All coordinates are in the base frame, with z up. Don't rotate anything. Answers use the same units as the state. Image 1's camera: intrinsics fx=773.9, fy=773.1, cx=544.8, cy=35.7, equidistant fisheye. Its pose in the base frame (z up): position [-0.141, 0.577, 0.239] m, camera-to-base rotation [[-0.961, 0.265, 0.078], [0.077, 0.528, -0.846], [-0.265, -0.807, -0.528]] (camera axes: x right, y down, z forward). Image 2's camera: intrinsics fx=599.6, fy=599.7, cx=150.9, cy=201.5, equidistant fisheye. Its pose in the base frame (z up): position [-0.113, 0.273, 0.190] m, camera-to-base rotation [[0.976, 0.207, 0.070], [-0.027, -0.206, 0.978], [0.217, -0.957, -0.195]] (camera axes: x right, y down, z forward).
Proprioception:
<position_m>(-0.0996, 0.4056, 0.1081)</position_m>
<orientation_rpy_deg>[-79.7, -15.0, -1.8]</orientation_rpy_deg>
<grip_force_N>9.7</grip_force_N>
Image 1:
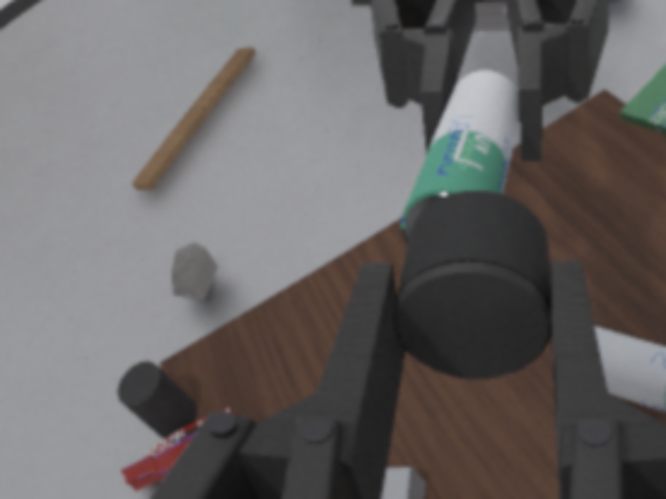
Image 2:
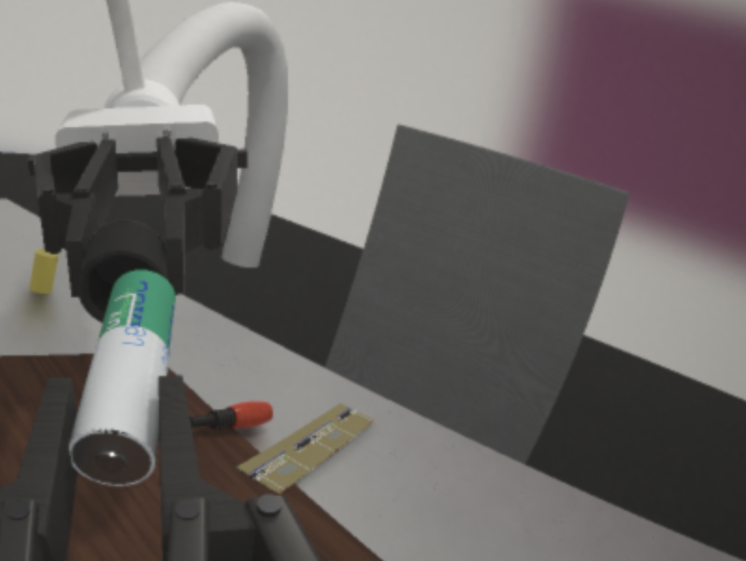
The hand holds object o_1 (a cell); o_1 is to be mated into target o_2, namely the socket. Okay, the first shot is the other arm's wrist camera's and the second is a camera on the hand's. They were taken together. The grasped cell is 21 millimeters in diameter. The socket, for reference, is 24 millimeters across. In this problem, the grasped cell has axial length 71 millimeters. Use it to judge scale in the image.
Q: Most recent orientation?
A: [-79.7, -15.0, -1.8]
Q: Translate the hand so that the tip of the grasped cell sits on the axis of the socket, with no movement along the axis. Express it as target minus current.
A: (-0.0070, 0.0005, -0.0026)
